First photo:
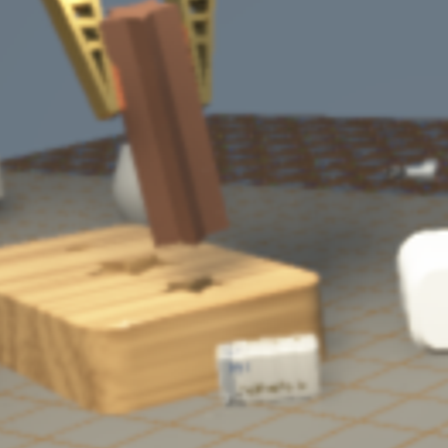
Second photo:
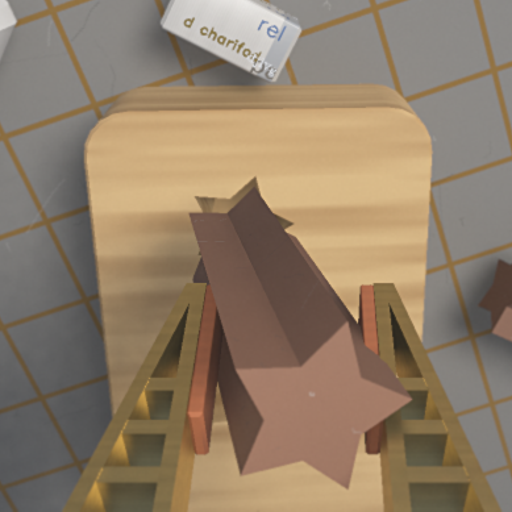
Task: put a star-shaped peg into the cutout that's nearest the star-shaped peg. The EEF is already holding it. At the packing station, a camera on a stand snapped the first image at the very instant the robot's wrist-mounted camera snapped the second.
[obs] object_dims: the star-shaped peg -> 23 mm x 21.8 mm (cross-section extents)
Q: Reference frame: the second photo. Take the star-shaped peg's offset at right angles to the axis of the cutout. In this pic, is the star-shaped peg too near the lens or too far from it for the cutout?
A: Too near
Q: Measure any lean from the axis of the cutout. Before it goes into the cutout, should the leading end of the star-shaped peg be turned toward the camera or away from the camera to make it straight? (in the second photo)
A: toward
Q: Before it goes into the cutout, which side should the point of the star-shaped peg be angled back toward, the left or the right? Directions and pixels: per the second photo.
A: It should be angled back toward the right.
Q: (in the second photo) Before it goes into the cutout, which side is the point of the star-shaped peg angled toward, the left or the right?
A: It's angled toward the left.
